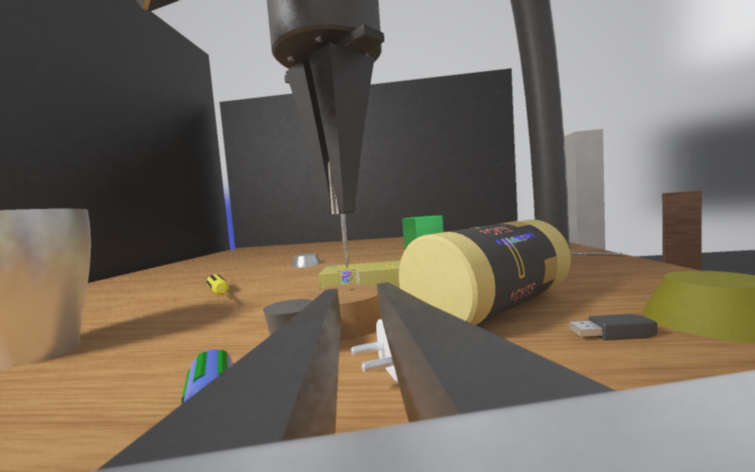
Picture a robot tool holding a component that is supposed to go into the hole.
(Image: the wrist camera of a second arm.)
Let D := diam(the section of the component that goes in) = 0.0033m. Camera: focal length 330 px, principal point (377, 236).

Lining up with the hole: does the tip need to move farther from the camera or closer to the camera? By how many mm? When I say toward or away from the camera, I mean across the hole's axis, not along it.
Can't tell exactly from this view: probably between 7.0 mm closer and 7.0 mm farther. I'd look again from closer, or from another side.
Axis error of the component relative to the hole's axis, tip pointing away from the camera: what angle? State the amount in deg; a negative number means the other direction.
-3
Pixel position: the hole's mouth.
(353, 289)
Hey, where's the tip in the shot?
(347, 269)
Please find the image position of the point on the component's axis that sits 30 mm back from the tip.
(343, 228)
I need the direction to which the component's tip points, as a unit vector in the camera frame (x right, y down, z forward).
[0.09, 1.00, 0.02]
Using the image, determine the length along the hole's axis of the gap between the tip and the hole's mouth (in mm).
16.2 mm
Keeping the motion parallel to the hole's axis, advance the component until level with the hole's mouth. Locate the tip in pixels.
(349, 290)
